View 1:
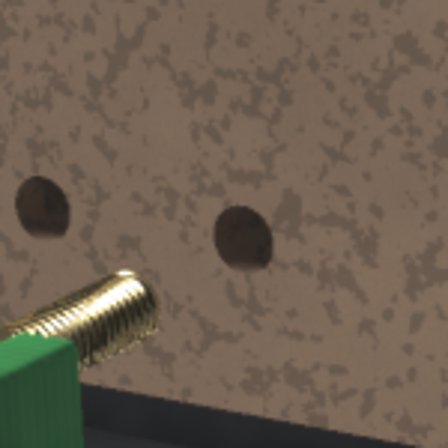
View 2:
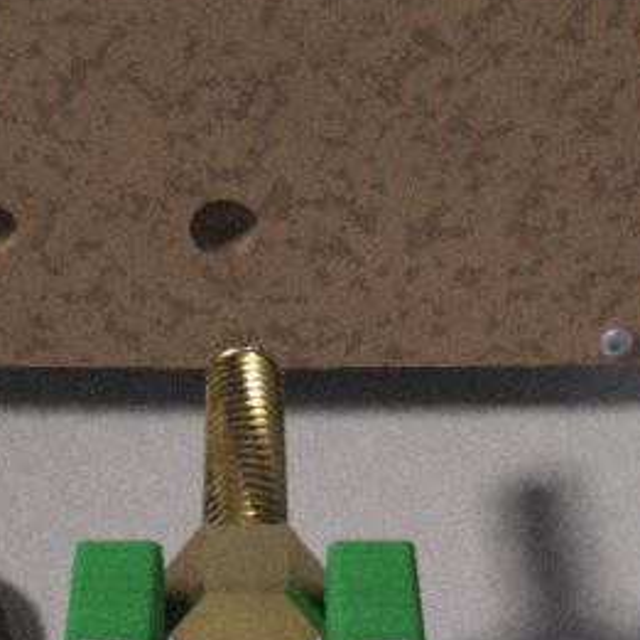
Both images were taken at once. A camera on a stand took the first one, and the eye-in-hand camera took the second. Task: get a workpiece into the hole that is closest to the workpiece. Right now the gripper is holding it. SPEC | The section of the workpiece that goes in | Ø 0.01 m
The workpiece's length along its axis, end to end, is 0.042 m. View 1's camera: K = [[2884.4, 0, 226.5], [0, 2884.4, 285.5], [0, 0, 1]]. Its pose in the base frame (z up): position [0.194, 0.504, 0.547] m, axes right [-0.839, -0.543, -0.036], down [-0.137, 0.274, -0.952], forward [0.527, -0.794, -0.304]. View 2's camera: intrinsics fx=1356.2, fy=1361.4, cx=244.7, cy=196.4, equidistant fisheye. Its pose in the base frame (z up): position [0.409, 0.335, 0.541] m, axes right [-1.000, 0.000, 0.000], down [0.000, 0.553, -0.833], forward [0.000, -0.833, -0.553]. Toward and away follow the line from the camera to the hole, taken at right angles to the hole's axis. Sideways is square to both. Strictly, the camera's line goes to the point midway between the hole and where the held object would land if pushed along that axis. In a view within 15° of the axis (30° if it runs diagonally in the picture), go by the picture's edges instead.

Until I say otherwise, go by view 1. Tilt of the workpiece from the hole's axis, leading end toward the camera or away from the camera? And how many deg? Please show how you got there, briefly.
Leading end at [132, 304]
10 mm back along its center line: [89, 326]
If it were straight, that would be at [89, 326]
The difference has a component of 0.0 px away from the camera
At about 5.79 px/mm, that's 0.0 / 5.79 = 0.0 mm
Its tail end leans asin(0.0 / 10) = 0° that way
Answer: 0°

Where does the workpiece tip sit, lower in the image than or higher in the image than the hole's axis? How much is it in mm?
Lower, 1.4 mm

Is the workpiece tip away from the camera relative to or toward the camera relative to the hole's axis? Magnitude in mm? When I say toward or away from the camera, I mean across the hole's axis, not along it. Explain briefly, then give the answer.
View 1: leading end at [132, 304], hole at [243, 240]
View 2: leading end at [245, 373], hole at [224, 228]
Let g be the gap along the axis, d the offset away from view 1's camera, and s the offset downward in view 1
s ≈ 1.4 mm
In view 1 it looks 17.2 mm out along the axis: 0.6 g + 0.8 d = 17.2
In view 2 it looks 3.0 mm across the axis (right is positive): -0.86 d + 0.51 s = 3.0
Solving: g = 32.2 mm, d = -2.7 mm
Answer: Toward, 2.7 mm

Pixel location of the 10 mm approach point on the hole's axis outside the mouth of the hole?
[205, 258]

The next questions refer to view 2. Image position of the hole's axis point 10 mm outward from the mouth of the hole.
[223, 269]

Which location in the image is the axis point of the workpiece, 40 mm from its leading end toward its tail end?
[245, 620]

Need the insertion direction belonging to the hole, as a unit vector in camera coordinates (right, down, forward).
[0.00, -0.55, 0.83]

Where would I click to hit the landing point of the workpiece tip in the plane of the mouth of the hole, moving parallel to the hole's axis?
[245, 228]

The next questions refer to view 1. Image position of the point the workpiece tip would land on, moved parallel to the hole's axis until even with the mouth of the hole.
[261, 241]

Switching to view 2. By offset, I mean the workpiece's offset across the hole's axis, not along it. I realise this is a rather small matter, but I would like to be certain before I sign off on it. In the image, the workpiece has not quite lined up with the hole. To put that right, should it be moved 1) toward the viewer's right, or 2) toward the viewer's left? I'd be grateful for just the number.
2

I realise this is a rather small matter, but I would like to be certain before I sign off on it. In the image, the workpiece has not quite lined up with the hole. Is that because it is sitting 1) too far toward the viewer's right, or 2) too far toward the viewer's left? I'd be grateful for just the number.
1

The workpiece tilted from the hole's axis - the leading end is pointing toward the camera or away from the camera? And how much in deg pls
0°
